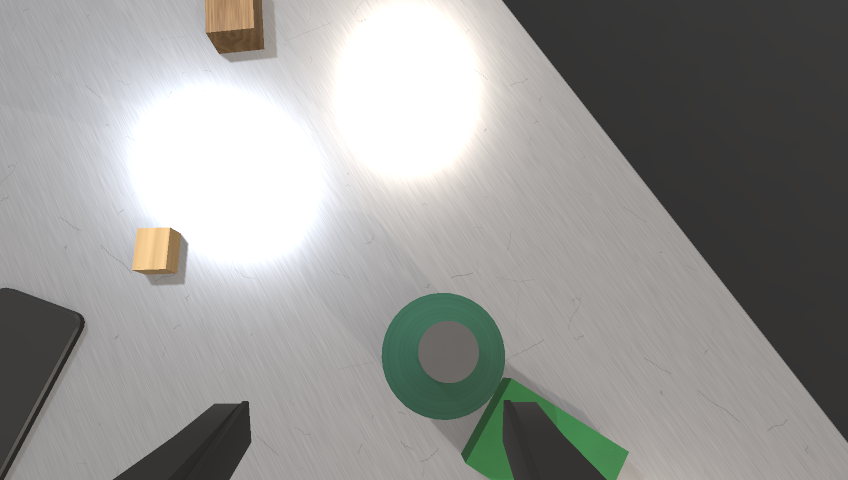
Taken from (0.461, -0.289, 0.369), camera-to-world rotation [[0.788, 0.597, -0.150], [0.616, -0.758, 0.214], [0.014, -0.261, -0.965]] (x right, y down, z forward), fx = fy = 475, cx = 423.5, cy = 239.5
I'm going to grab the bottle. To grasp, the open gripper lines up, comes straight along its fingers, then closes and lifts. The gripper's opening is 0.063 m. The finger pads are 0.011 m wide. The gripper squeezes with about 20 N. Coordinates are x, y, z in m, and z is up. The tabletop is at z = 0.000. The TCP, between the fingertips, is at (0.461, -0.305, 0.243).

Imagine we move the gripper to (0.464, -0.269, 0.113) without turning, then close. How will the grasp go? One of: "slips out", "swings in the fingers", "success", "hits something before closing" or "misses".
success

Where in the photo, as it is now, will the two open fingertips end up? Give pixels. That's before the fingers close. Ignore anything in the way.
(385, 340) and (504, 340)

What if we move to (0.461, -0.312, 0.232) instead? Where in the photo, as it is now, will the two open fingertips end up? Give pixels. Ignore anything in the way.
(247, 436) and (482, 435)

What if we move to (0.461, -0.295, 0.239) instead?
(283, 386) and (522, 384)

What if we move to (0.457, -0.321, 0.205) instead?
(247, 440) and (443, 439)

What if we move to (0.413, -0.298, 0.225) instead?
(171, 289) and (379, 289)
